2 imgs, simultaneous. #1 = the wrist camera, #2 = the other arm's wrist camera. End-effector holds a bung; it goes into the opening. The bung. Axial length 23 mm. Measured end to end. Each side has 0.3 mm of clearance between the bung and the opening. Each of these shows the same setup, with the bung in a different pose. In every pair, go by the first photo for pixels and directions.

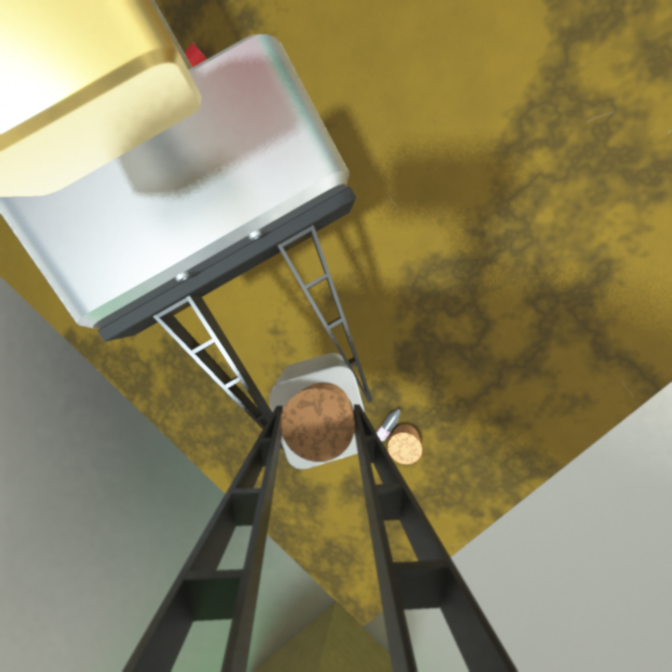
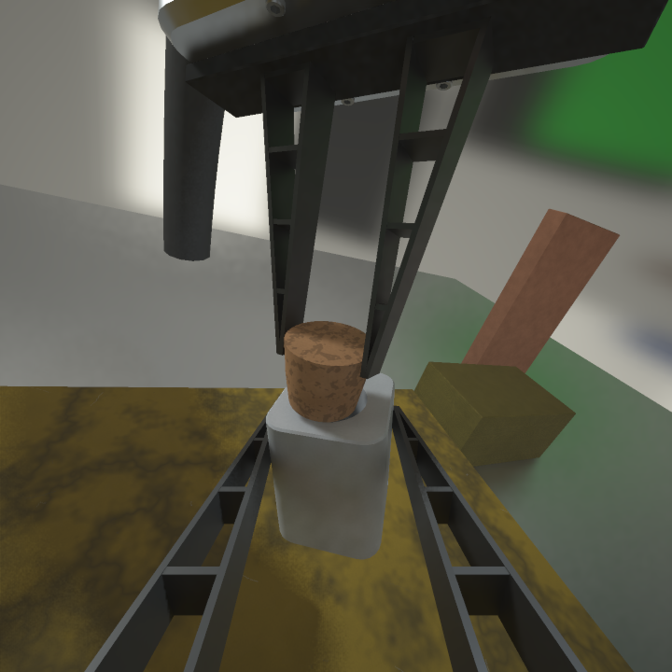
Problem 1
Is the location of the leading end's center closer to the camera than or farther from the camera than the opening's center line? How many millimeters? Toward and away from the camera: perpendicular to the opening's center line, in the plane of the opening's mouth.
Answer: Closer, 4.1 mm
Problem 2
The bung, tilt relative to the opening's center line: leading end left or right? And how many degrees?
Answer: Right, 8°
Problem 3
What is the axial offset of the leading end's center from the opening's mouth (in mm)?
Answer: 2.2 mm

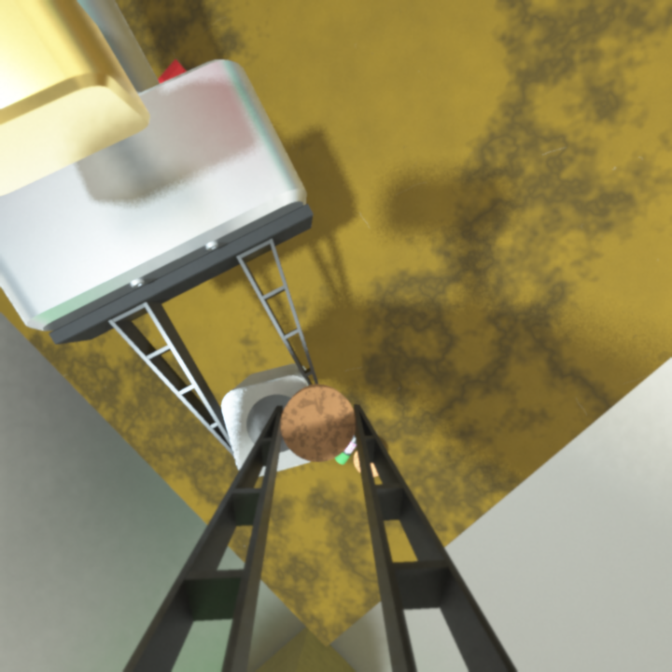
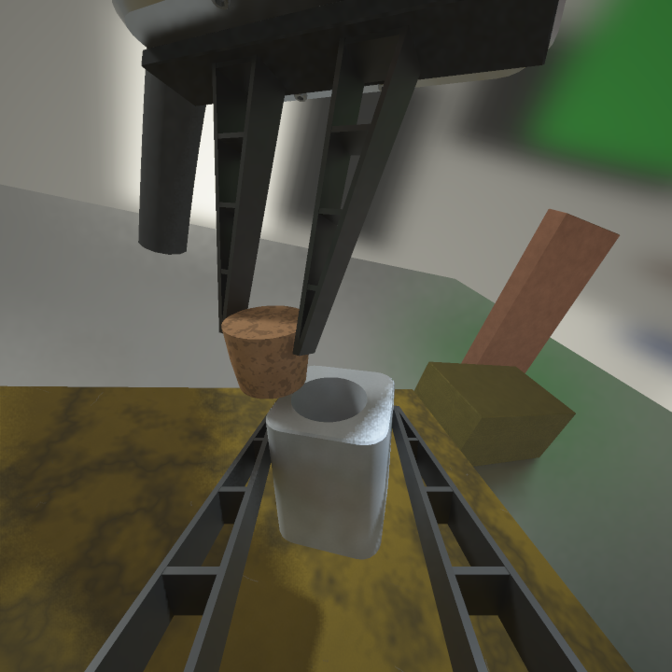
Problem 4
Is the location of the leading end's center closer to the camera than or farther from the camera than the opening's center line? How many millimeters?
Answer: Closer, 9.1 mm
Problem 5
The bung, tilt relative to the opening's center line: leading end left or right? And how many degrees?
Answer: Right, 1°
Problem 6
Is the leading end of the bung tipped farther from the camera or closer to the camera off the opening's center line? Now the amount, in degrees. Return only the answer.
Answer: Farther, 1°
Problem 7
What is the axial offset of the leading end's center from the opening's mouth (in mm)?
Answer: 6.6 mm

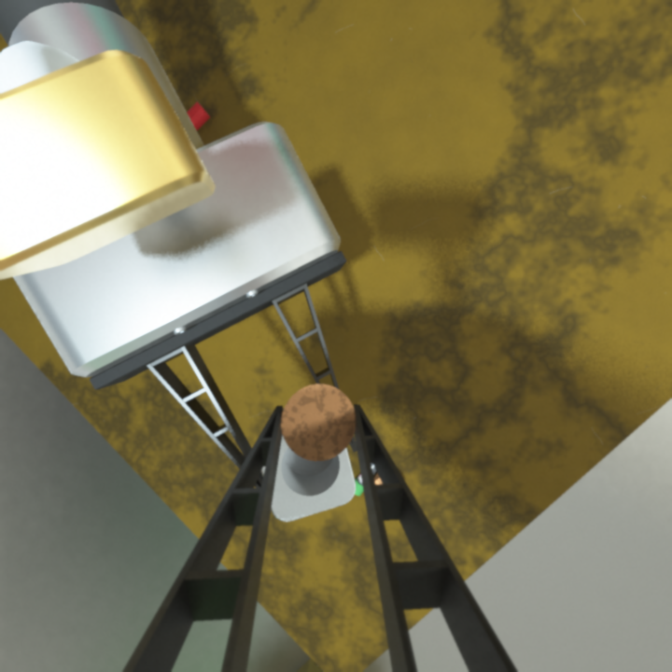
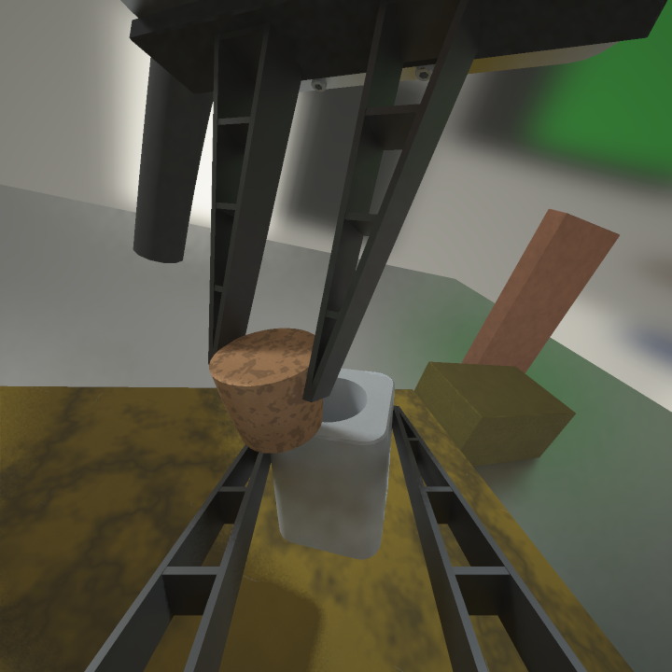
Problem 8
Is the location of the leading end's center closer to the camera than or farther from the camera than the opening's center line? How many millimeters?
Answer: Closer, 25.1 mm
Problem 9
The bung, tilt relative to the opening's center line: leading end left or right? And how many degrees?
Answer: Left, 3°
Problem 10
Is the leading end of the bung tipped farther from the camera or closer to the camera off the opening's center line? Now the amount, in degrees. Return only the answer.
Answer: Farther, 5°
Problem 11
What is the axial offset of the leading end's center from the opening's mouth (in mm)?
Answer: 7.3 mm
